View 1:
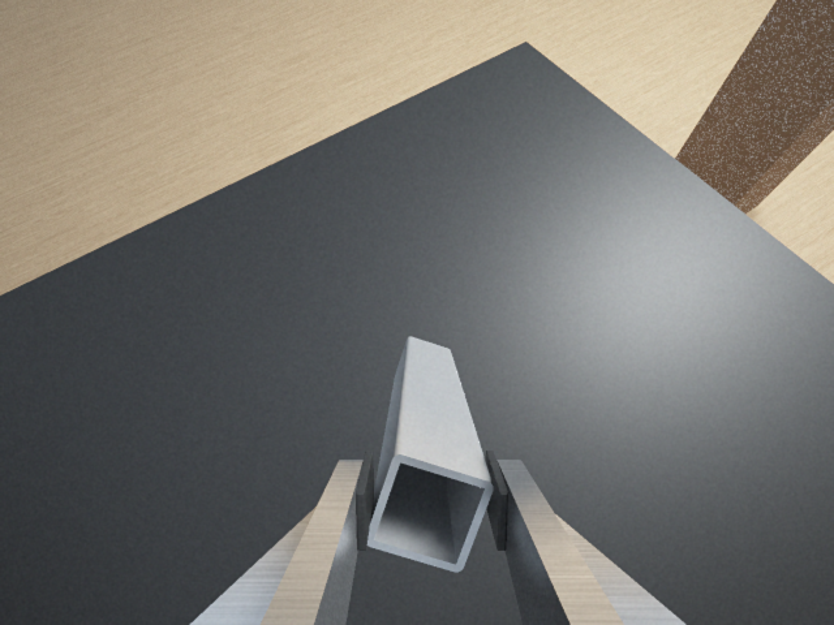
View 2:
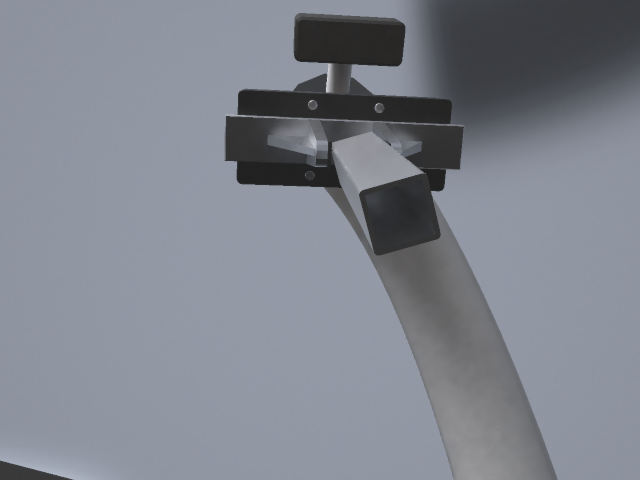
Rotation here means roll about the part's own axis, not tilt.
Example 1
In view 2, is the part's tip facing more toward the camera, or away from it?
Toward
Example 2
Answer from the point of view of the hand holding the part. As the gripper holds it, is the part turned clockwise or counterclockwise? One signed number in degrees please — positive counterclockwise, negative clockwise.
-18
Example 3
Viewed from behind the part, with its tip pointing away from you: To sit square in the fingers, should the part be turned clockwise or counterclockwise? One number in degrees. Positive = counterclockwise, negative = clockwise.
18
